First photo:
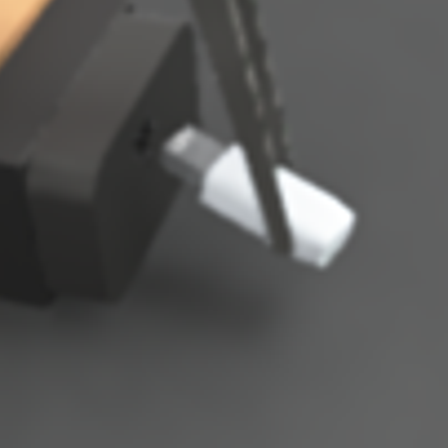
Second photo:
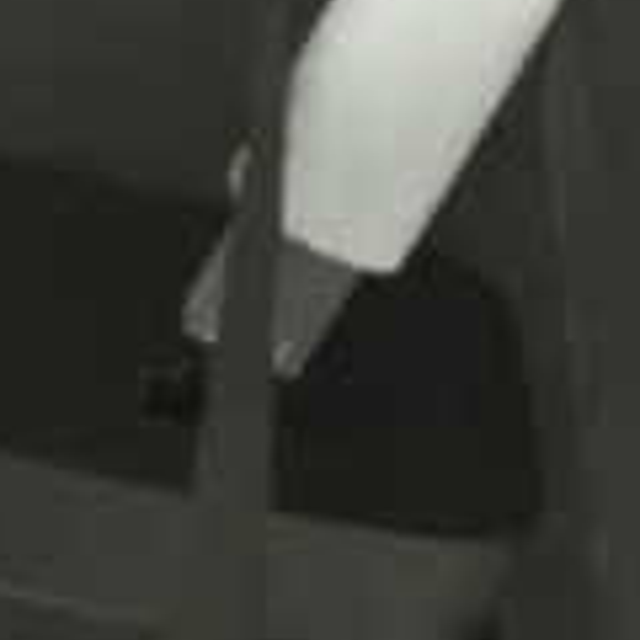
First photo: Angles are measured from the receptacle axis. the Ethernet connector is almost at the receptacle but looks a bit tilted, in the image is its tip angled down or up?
its tip is angled up.

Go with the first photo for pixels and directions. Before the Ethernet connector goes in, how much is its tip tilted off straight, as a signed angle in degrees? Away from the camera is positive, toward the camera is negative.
+4°

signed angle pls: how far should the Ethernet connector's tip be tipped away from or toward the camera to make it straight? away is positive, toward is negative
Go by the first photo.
-4°

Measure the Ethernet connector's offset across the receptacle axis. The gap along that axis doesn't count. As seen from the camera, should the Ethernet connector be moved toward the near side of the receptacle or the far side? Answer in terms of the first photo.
far

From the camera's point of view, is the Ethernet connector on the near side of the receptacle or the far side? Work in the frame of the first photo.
The near side.
